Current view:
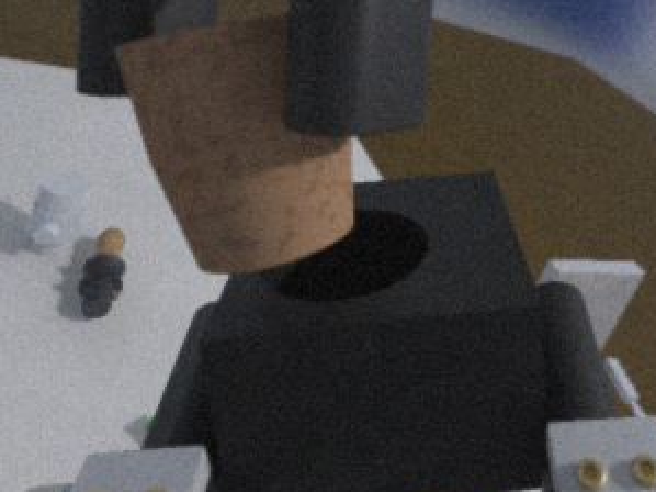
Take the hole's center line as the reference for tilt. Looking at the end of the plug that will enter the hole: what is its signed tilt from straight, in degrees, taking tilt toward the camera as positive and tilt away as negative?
12°
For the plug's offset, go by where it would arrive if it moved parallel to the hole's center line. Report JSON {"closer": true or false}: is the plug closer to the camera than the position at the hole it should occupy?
{"closer": true}
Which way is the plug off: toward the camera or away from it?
Toward the camera, 10 mm.
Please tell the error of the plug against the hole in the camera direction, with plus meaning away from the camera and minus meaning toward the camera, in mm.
-10 mm
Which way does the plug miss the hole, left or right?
left
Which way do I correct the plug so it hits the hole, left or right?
right
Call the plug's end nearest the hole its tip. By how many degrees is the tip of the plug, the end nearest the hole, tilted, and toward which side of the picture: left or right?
5° to the right
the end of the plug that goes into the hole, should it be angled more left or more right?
left
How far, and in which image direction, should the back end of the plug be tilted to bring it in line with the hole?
5° to the right
